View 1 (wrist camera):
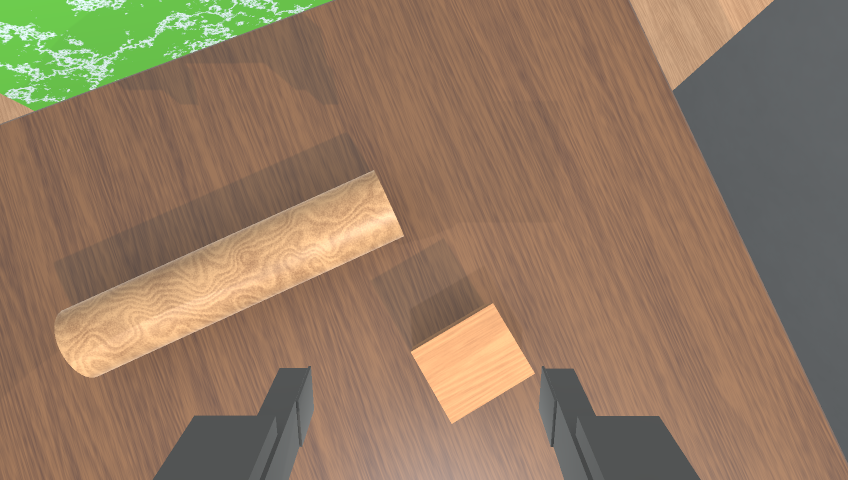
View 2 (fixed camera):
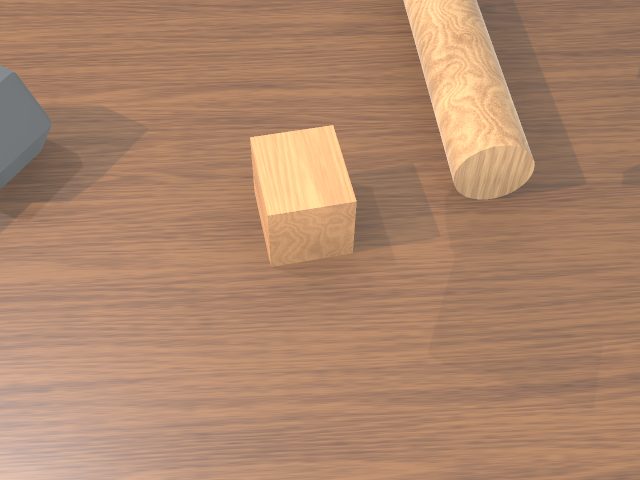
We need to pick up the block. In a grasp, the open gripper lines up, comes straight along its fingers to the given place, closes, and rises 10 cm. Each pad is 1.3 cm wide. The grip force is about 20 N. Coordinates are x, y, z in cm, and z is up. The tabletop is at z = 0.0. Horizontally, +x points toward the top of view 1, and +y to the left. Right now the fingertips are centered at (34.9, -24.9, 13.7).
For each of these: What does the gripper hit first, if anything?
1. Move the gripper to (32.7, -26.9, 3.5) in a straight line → Nothing
